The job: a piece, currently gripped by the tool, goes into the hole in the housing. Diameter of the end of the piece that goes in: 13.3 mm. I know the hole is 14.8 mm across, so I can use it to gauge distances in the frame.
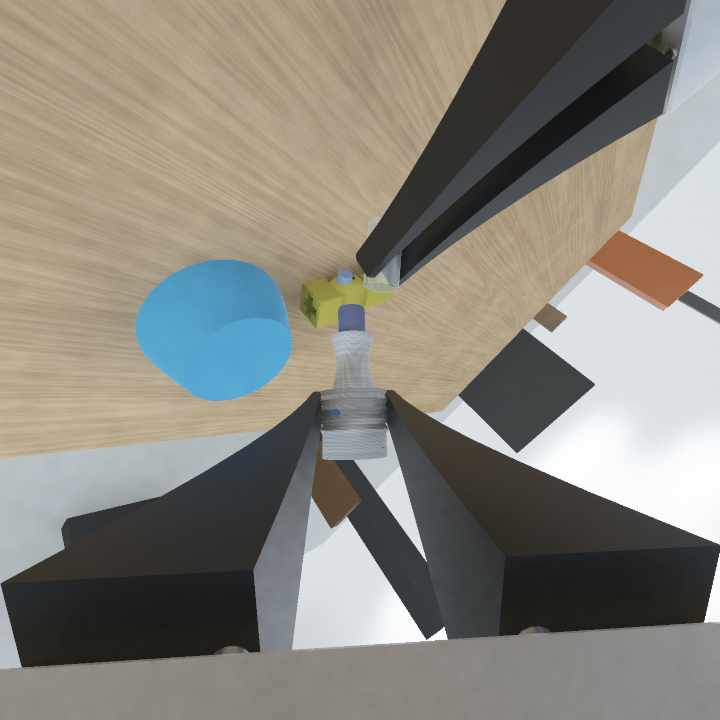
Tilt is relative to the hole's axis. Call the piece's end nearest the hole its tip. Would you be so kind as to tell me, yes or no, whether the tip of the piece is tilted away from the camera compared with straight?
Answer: Yes
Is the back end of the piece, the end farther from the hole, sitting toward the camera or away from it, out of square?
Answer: Toward the camera
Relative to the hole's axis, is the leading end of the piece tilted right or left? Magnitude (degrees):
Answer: left, 6.3°
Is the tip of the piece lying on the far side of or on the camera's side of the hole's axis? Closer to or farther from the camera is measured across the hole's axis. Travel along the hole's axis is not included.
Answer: far side
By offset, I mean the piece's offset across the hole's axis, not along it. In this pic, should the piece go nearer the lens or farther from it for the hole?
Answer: Nearer
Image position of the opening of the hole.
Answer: (381, 287)
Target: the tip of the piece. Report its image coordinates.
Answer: (351, 308)
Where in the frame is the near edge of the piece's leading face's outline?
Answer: (351, 303)
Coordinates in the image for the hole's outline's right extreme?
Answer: (395, 288)
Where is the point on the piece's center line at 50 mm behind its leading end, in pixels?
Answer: (353, 409)
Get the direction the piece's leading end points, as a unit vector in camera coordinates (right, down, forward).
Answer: [-0.03, -0.98, 0.20]
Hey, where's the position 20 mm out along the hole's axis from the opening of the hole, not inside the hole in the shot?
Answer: (377, 327)
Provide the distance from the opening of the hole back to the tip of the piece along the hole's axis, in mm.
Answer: 10.9 mm
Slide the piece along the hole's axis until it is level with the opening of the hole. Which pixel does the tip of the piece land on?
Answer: (353, 287)
